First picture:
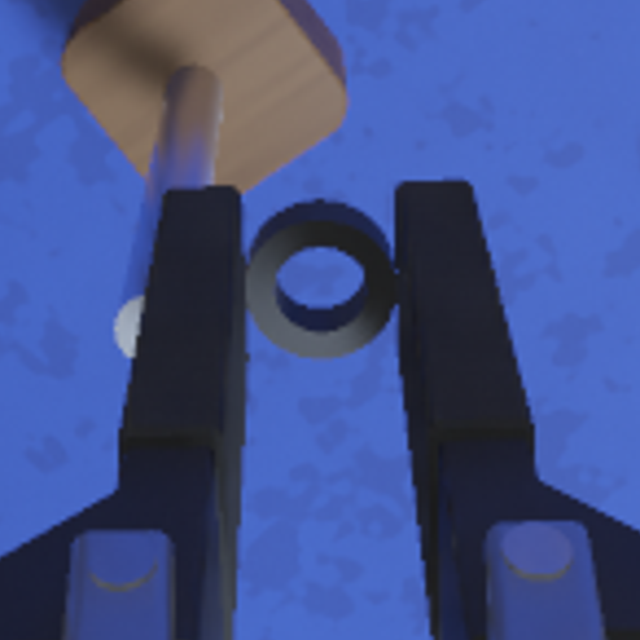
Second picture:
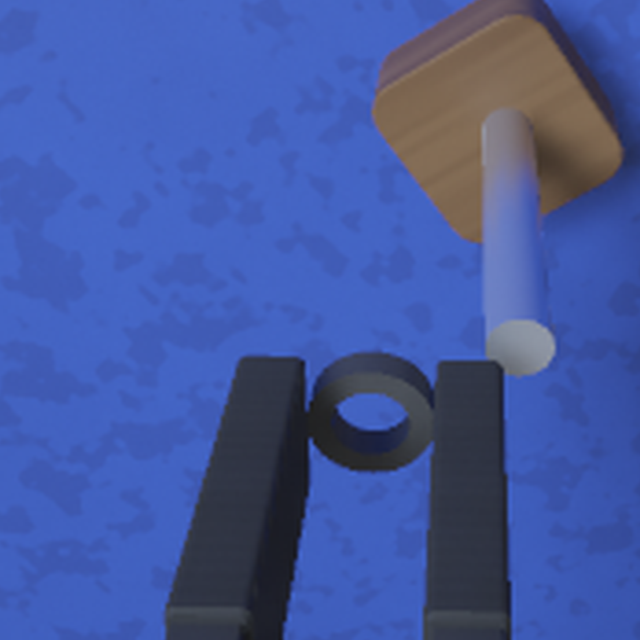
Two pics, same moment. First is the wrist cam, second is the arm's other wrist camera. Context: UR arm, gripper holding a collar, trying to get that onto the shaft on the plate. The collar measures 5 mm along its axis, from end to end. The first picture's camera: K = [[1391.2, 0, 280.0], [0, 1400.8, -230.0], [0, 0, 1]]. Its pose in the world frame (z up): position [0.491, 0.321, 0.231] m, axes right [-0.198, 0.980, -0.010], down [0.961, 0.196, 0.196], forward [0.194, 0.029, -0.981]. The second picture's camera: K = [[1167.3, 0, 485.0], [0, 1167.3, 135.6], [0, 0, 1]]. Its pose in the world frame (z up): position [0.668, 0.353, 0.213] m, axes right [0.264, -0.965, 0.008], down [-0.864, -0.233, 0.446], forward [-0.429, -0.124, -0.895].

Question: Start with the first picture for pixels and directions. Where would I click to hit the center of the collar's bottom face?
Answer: (320, 266)

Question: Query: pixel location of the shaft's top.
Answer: (154, 330)

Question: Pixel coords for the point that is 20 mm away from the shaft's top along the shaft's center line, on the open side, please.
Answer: (134, 453)

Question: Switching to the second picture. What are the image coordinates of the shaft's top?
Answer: (519, 348)

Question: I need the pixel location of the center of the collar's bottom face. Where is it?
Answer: (373, 400)

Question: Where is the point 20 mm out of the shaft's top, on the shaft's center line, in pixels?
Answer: (526, 458)

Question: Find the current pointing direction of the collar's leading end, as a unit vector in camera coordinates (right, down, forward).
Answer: [-0.01, -0.45, 0.89]

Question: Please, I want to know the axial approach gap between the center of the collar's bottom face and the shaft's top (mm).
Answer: 1

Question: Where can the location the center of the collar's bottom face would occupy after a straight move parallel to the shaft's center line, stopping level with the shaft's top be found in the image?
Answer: (374, 394)

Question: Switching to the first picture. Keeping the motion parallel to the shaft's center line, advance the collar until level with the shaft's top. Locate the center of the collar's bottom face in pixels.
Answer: (320, 260)

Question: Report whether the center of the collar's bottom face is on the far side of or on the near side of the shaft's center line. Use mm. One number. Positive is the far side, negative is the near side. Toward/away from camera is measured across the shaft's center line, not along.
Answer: -10

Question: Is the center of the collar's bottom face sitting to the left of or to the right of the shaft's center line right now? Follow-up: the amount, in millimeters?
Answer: 17 mm right

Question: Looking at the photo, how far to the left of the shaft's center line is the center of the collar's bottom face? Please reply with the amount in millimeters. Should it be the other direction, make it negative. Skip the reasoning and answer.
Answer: -17

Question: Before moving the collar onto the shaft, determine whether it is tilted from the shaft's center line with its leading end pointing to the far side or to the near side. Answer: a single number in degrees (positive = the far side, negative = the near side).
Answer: 0

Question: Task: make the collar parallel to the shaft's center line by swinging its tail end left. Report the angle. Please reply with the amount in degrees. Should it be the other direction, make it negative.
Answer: 0

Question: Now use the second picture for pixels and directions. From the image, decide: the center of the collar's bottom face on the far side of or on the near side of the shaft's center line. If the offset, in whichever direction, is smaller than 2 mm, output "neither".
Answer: Far side

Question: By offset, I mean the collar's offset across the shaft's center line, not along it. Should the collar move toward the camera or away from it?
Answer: toward
